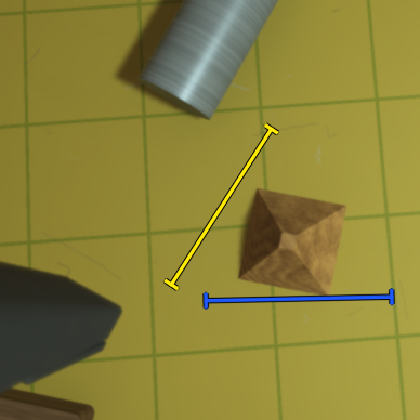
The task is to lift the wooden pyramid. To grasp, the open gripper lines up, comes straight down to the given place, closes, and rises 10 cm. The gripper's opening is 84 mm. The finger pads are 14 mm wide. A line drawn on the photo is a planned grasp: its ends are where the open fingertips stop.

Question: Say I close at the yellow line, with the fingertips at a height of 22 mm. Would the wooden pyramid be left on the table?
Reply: Yes.
